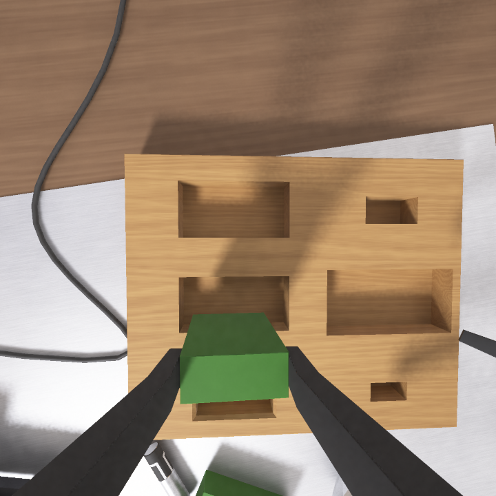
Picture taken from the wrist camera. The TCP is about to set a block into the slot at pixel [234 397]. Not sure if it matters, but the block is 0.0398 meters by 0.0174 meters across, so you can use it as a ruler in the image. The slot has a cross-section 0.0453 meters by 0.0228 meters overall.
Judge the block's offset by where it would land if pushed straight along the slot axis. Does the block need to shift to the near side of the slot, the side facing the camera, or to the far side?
far

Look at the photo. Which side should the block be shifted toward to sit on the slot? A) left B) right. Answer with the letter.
B

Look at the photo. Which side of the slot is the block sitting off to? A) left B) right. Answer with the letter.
A

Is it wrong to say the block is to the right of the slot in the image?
Yes

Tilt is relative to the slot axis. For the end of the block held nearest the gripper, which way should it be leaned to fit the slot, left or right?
left

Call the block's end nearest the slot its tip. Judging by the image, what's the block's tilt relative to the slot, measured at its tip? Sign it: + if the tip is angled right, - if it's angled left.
-2.4°
